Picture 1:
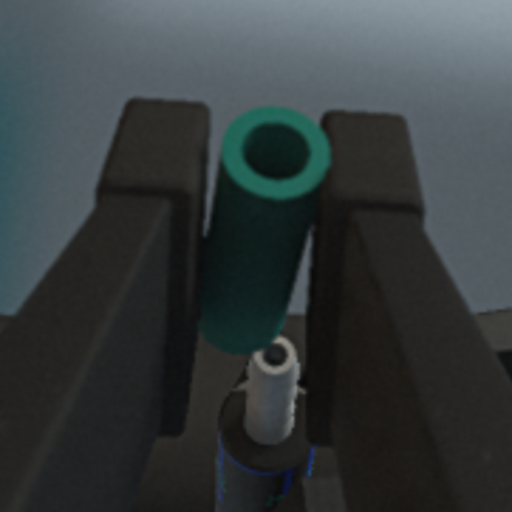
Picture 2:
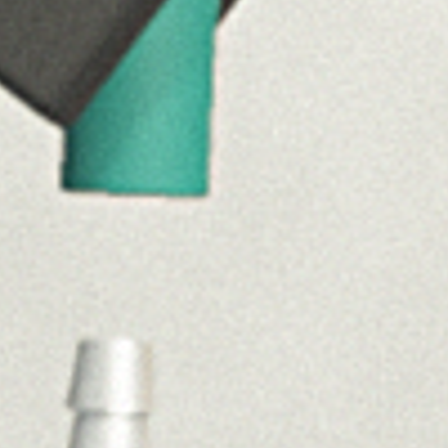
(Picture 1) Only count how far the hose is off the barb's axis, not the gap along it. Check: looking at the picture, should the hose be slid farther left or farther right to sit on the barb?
Farther right
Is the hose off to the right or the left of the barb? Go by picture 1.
It's off to the left.
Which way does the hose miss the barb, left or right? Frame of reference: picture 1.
left
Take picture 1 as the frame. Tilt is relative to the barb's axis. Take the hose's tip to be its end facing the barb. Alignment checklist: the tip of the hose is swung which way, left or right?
left
